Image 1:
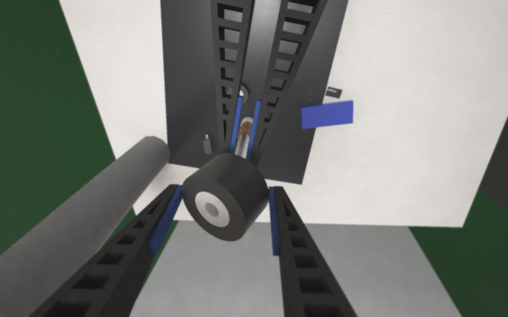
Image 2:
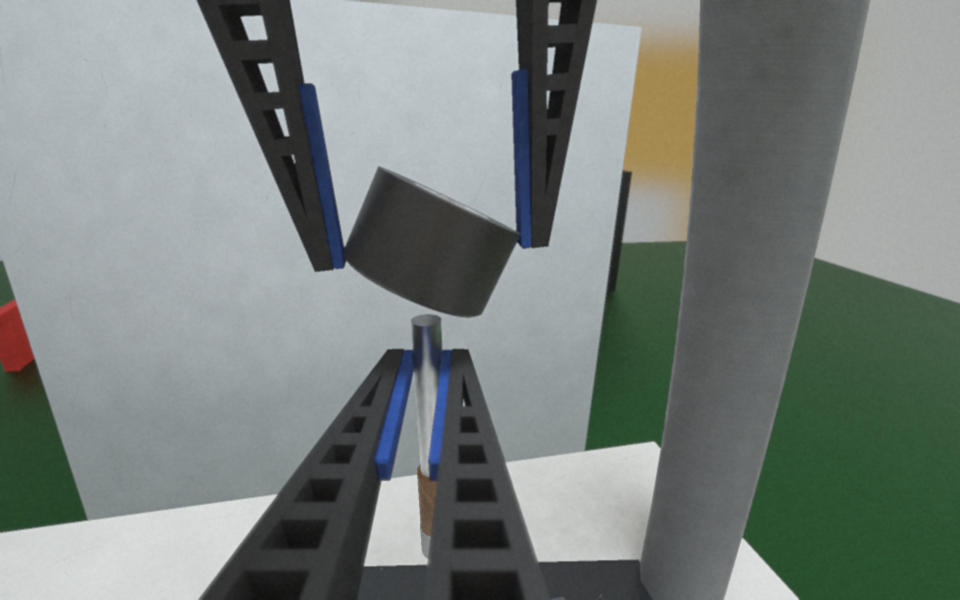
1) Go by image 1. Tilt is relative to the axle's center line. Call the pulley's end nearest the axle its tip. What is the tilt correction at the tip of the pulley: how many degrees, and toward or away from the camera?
10° away from the camera

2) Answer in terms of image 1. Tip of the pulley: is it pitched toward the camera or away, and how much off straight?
Toward, 10°

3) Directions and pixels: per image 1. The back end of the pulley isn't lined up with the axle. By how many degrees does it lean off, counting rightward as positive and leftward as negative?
-26°

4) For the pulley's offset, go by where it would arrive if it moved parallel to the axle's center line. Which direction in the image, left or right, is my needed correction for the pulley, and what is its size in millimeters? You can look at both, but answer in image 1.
Left, 2.5 mm

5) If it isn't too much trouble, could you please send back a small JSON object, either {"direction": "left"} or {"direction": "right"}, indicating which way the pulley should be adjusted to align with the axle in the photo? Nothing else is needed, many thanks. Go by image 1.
{"direction": "left"}

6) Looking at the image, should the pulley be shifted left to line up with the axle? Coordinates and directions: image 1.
Yes
